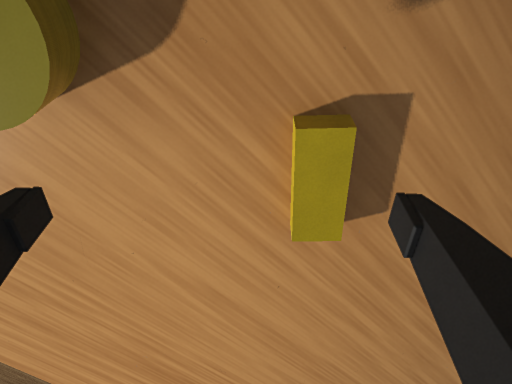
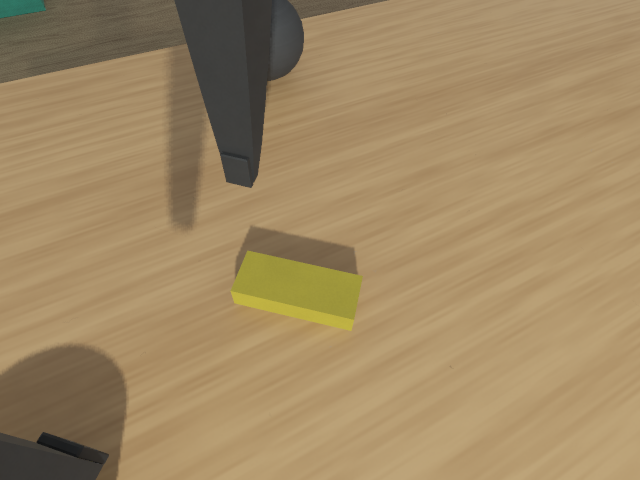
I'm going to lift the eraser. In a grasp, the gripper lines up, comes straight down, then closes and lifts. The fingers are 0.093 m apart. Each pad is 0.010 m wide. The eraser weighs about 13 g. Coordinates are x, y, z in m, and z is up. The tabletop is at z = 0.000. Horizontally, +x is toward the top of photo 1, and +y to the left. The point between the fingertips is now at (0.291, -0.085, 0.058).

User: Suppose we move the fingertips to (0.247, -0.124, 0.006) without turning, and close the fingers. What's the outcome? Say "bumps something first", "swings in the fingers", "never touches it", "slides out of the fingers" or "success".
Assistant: success

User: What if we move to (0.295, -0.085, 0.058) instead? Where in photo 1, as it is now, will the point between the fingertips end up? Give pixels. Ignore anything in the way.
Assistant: (218, 194)
